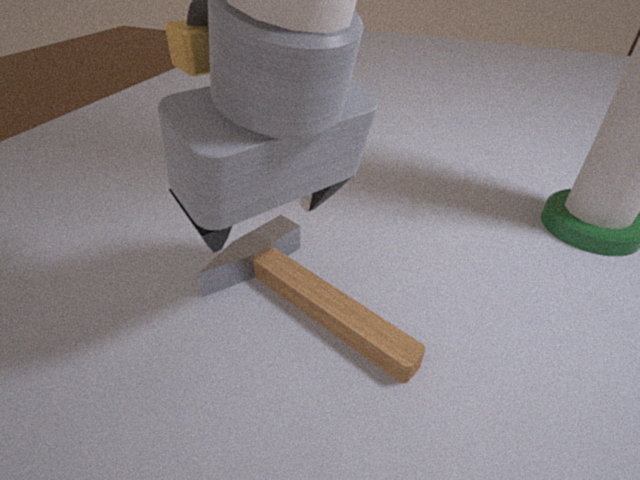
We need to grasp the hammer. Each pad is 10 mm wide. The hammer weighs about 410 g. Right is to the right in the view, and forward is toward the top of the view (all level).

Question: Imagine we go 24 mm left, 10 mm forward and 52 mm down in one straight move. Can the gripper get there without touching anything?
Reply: No
